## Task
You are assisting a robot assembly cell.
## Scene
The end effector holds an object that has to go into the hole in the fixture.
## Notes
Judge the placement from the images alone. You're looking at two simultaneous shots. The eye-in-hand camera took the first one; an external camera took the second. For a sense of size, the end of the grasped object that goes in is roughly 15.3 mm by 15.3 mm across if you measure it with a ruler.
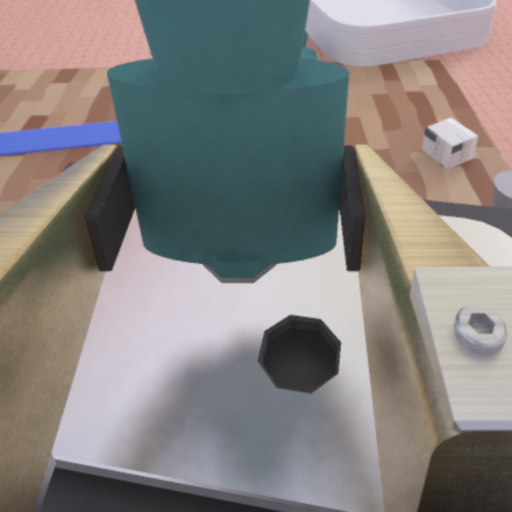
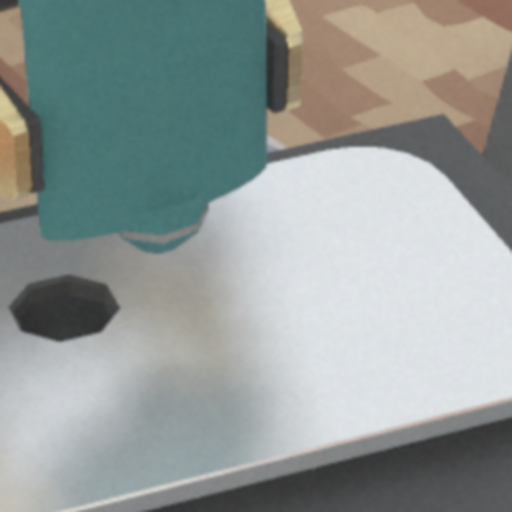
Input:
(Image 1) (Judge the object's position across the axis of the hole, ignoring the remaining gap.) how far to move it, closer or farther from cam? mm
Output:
closer, 10.5 mm

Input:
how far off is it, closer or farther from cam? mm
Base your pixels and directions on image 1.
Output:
farther, 10.5 mm

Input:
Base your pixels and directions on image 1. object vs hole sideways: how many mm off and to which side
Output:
12.0 mm, left
